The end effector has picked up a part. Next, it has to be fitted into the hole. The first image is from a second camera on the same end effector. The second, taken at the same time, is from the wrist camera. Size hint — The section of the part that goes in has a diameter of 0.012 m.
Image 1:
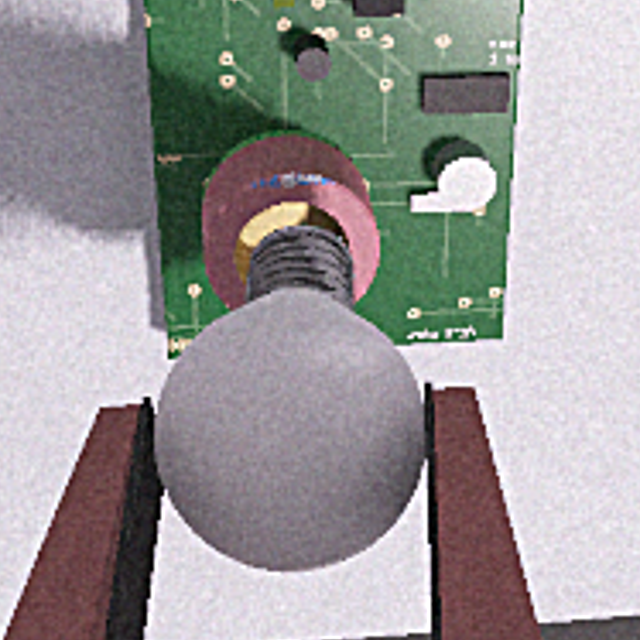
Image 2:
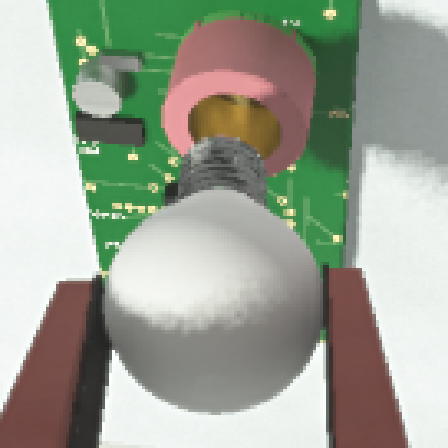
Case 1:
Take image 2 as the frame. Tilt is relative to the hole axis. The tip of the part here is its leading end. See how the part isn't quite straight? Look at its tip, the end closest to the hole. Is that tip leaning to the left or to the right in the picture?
Left
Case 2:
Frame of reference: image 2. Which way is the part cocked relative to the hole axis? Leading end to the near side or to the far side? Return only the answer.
far side
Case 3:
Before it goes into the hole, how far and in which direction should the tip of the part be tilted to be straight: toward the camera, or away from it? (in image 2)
10° toward the camera
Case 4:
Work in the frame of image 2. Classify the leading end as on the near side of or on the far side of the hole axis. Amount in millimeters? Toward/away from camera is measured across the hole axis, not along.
far side, 2.0 mm
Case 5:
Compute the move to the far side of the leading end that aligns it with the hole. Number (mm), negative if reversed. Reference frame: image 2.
-2.0
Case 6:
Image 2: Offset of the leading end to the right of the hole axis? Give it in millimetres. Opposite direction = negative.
-0.4
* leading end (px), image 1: (302, 265)
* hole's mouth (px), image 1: (292, 255)
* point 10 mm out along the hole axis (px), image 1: (298, 297)
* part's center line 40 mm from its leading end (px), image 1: (285, 529)
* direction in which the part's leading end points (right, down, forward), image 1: [-0.04, -0.74, 0.67]
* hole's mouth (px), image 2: (234, 129)
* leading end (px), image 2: (223, 169)
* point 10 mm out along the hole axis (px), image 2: (223, 181)
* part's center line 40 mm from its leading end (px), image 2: (211, 380)
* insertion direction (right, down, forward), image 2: [0.08, -0.82, 0.56]
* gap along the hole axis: 6.0 mm
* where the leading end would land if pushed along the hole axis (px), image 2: (229, 139)
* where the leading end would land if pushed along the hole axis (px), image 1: (298, 240)
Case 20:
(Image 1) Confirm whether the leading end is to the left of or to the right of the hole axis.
right
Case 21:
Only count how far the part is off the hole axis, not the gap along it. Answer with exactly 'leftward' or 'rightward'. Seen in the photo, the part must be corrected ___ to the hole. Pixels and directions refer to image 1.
leftward
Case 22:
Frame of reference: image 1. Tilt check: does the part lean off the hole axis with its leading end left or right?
right
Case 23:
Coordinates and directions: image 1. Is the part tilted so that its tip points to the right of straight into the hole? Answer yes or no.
yes
